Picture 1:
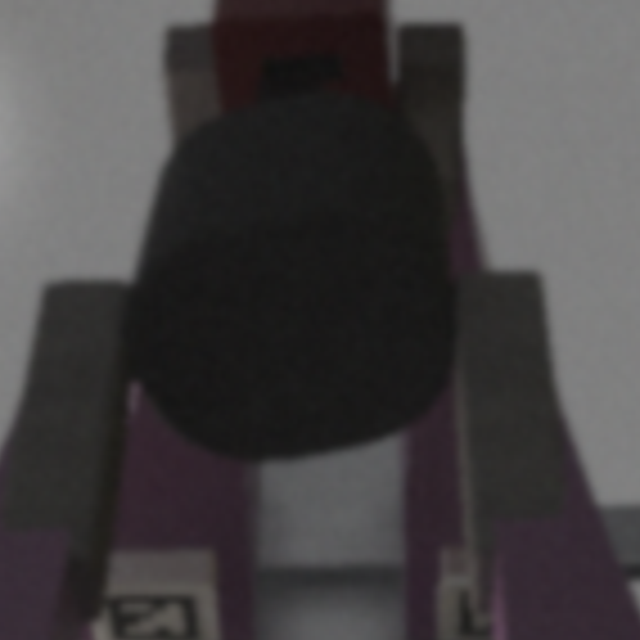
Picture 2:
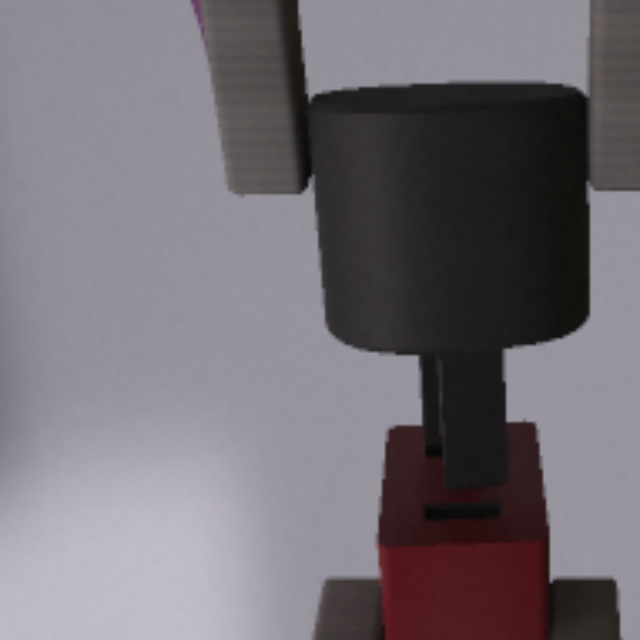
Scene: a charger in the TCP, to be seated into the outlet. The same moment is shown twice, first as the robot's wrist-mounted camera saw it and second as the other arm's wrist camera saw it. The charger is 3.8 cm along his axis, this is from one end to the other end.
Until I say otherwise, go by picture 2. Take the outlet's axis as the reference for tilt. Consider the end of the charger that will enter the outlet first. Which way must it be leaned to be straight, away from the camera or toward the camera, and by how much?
Away from the camera, 8°

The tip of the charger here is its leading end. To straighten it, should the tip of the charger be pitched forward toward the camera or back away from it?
The tip should be pitched back away from the camera.

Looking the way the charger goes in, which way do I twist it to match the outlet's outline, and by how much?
Clockwise, 11°

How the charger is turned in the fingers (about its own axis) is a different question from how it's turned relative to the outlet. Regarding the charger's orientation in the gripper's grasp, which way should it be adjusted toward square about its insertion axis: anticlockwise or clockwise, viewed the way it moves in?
Clockwise

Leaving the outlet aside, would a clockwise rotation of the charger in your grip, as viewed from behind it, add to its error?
No
